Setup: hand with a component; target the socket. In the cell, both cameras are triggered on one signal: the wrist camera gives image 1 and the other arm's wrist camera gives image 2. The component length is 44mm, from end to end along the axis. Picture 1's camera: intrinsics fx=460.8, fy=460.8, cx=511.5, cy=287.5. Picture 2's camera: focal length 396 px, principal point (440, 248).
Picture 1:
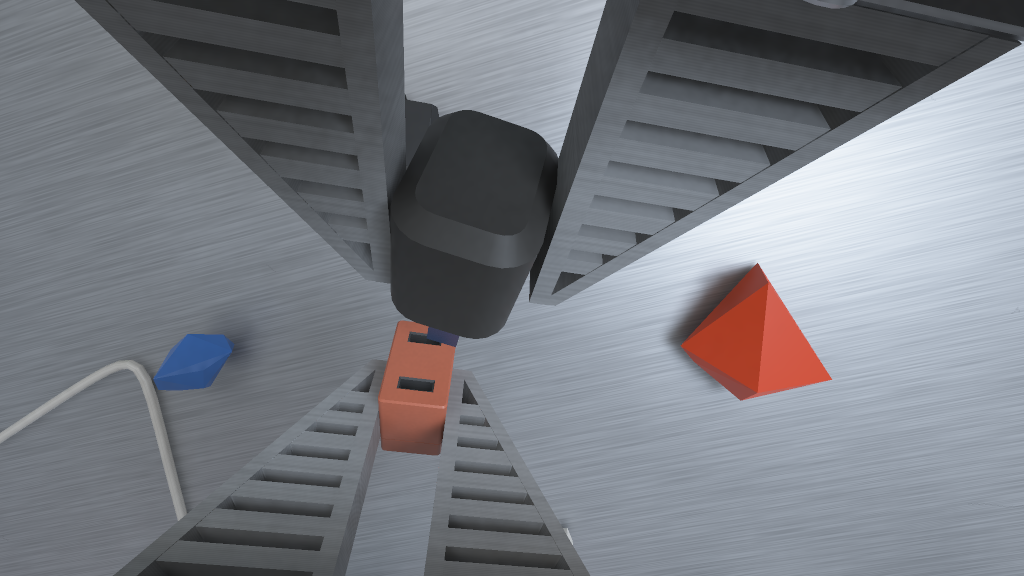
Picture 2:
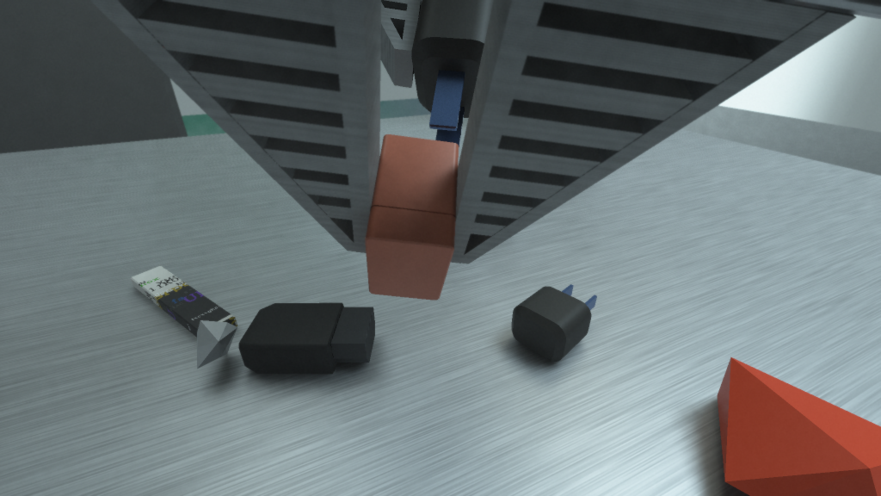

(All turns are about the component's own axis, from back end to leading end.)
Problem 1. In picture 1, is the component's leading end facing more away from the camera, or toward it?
Away
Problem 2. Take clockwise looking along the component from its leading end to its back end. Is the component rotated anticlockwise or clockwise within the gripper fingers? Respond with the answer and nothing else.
Anticlockwise
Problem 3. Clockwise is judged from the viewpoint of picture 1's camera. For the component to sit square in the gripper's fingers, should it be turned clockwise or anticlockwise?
Anticlockwise
